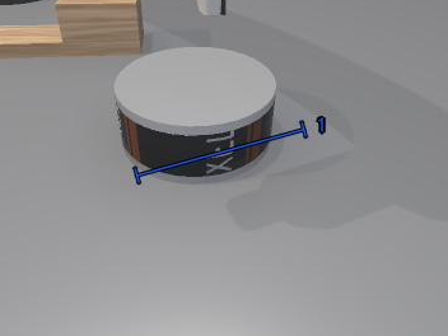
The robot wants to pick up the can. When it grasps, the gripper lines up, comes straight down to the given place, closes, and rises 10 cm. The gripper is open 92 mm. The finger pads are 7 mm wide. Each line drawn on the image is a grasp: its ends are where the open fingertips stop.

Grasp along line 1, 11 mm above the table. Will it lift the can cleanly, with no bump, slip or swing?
No
